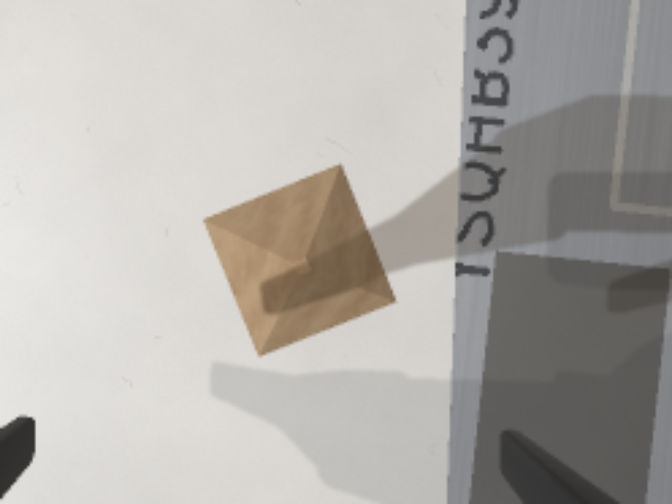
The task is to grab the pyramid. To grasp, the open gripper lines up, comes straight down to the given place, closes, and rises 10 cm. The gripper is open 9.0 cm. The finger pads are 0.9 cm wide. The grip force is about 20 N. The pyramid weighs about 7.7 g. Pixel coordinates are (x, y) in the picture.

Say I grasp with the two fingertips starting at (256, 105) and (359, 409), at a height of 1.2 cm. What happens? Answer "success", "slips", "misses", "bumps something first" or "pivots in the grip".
slips
